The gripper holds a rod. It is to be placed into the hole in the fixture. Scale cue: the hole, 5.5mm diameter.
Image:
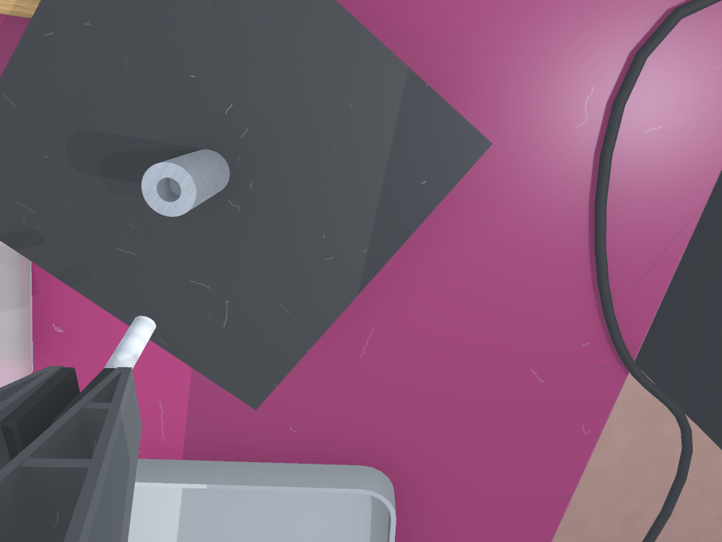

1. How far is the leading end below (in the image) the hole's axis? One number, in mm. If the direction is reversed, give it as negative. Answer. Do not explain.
26.1
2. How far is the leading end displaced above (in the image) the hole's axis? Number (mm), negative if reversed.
-26.1
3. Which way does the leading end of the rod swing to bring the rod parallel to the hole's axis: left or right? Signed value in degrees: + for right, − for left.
-3
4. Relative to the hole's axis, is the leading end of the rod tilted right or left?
Right
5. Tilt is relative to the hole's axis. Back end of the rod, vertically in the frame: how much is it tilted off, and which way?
19°, down
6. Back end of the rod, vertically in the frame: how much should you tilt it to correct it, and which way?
19°, up
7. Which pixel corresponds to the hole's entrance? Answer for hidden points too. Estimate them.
(168, 189)
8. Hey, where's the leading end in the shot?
(145, 323)
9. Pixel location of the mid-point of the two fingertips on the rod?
(96, 397)
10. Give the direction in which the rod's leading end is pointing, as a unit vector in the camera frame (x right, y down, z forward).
[0.07, -0.62, 0.78]
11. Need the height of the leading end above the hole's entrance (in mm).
14.7 mm
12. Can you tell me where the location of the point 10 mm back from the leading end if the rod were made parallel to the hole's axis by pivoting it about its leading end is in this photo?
(122, 346)
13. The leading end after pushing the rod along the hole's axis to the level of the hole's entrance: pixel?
(171, 297)
